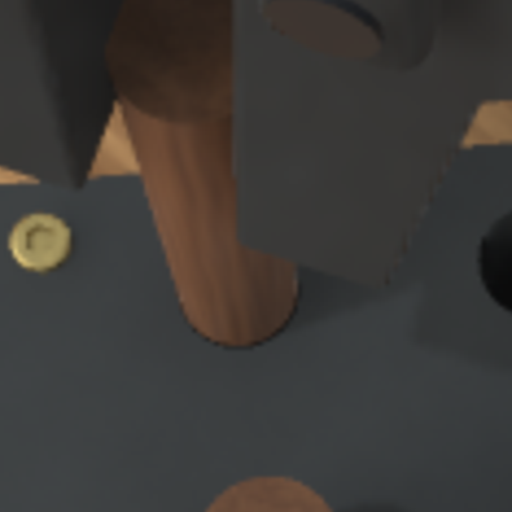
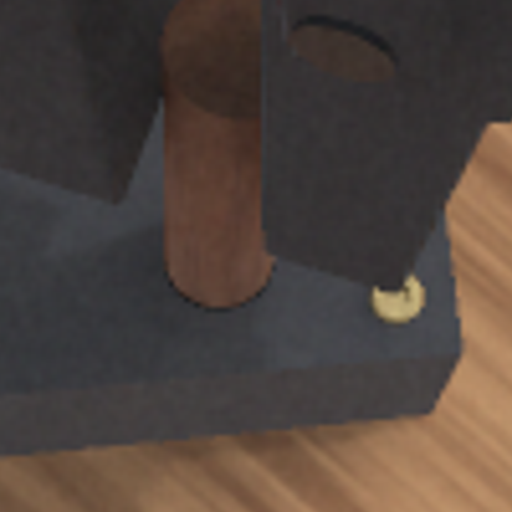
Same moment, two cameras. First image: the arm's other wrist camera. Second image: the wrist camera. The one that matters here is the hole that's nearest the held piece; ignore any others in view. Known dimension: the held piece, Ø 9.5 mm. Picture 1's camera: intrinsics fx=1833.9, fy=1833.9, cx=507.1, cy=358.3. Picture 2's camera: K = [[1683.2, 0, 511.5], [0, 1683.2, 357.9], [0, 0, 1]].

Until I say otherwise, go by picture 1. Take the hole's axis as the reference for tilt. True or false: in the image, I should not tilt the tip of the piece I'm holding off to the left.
False

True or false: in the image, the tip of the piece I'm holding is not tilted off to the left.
True
